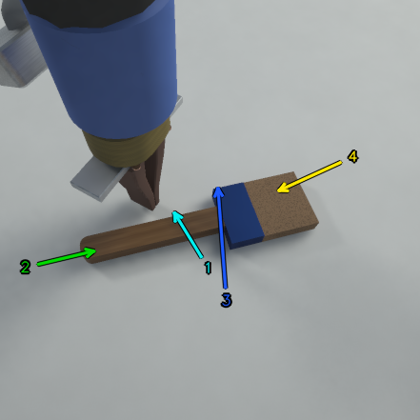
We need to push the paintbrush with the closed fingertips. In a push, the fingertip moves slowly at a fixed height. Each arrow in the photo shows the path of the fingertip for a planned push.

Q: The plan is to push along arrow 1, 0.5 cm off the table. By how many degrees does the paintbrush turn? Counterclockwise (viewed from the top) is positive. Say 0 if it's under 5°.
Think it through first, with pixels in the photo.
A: The push goes from (201, 257) to (174, 213).
In the photo, it goes mostly up.
The center of mass is at (221, 218).
The push's line passes left of the center of mass.
Pushing up, left of the center of mass, turns it clockwise.
Answer: -23
